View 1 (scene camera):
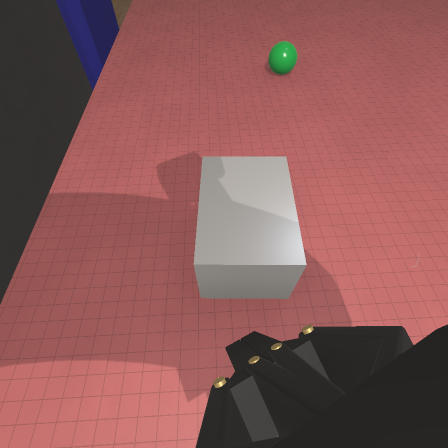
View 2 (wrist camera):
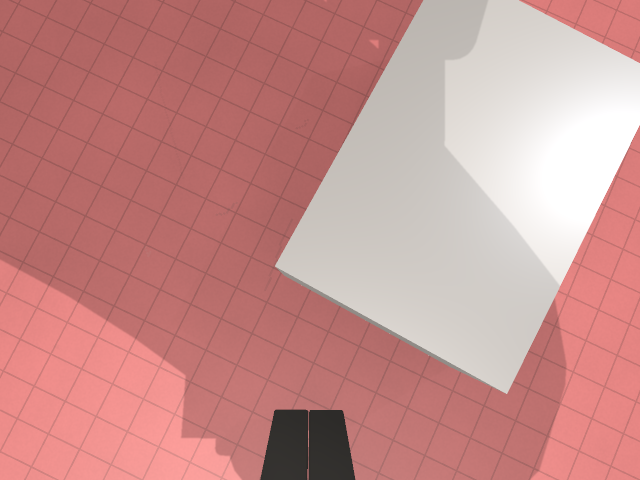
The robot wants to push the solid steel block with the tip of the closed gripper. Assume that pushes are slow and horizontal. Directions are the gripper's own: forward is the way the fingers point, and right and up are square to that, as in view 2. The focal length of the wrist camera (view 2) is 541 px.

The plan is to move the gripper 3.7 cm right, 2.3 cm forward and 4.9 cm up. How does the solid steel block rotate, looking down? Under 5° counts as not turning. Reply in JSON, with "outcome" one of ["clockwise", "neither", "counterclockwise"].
{"outcome": "counterclockwise"}
